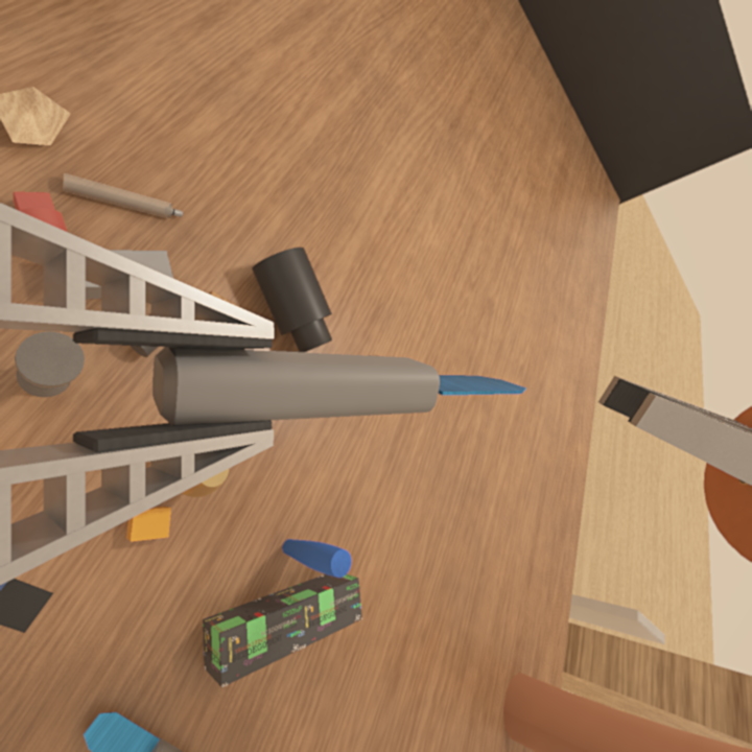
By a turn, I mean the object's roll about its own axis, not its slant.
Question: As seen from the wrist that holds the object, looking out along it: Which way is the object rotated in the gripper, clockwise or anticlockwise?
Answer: clockwise
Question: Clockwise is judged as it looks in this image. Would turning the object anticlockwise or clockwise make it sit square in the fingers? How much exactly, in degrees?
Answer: 14 deg anticlockwise
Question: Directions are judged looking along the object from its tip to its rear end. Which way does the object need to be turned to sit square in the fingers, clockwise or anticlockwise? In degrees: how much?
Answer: 14 deg clockwise
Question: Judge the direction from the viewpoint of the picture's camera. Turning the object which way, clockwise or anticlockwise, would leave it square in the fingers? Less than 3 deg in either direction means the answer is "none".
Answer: anticlockwise
